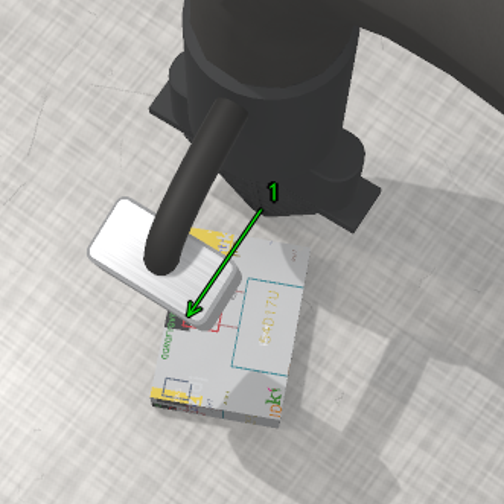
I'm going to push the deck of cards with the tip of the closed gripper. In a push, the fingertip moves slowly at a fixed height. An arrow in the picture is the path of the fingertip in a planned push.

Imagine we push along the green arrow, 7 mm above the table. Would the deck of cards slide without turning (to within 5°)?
No
